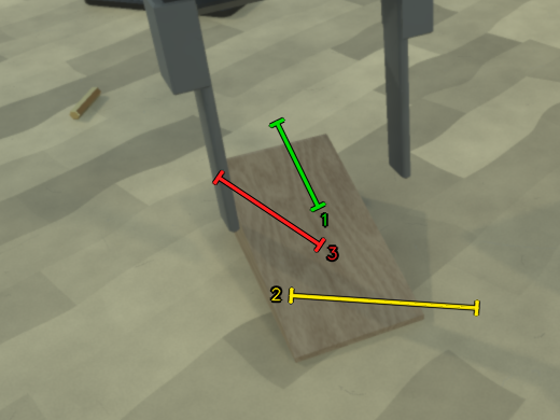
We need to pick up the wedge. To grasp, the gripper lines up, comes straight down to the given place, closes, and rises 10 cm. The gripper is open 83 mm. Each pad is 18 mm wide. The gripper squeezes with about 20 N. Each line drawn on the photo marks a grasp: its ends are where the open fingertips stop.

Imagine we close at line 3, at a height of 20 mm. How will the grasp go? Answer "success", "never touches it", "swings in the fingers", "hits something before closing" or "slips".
slips
